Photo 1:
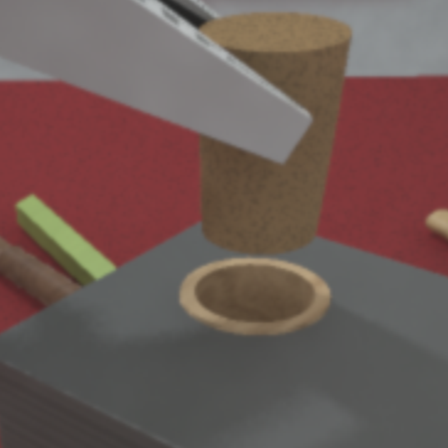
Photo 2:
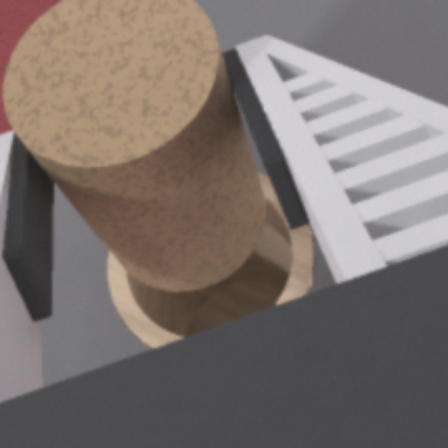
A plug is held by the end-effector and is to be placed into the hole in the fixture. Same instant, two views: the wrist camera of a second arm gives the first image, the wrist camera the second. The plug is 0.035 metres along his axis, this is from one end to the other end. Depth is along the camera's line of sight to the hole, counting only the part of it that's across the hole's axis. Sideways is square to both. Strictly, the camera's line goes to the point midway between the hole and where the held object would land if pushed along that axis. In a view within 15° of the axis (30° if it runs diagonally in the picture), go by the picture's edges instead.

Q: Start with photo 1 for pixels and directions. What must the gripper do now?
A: It's lined up and straight, so guide it straight in.
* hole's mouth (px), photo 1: (254, 291)
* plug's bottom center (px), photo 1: (258, 229)
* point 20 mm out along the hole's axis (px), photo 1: (262, 196)
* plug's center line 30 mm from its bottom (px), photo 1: (272, 64)
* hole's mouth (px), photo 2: (207, 256)
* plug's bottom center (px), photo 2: (184, 214)
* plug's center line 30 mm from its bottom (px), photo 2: (121, 93)
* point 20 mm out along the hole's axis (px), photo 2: (172, 189)
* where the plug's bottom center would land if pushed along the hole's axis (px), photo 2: (207, 257)
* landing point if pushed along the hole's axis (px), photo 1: (253, 291)
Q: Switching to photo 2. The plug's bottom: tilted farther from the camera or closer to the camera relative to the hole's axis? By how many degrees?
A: 0 deg
